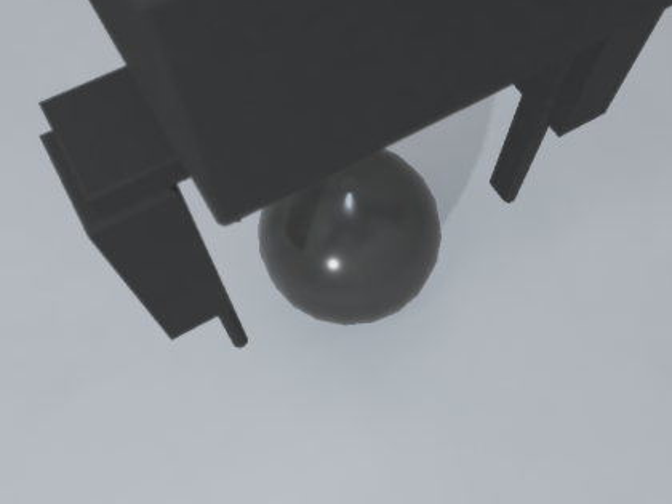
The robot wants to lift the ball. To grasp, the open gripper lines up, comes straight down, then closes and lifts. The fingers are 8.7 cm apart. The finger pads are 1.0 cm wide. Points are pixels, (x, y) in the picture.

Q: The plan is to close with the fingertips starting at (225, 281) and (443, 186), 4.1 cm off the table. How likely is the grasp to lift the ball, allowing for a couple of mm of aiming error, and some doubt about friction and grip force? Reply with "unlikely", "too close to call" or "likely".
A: likely
